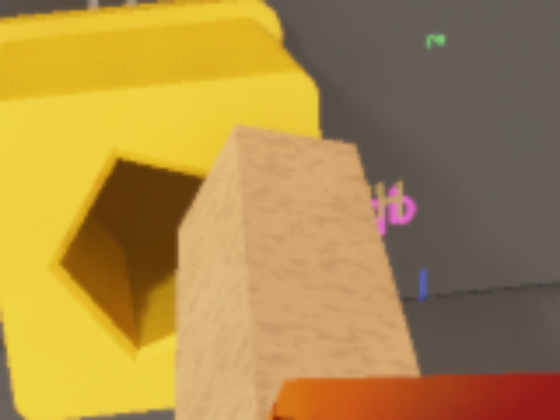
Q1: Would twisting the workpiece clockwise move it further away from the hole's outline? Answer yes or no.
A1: No

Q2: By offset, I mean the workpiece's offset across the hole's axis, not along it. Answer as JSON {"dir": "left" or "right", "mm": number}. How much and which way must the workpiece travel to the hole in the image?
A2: {"dir": "left", "mm": 12.6}

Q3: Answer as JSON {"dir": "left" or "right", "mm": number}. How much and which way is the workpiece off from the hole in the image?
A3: {"dir": "right", "mm": 12.6}

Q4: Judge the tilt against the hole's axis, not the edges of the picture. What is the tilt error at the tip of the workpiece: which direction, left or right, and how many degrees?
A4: Right, 4°

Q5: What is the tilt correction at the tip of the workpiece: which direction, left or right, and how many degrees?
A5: Left, 4°

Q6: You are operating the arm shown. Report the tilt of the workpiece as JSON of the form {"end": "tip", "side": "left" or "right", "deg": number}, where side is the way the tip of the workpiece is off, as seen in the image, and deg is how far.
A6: {"end": "tip", "side": "right", "deg": 4}

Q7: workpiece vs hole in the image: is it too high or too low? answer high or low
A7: high

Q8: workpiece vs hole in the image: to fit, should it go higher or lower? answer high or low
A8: low

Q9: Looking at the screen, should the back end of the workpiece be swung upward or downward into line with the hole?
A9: upward

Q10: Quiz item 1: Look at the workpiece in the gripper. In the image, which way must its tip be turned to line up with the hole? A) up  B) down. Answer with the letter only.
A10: B
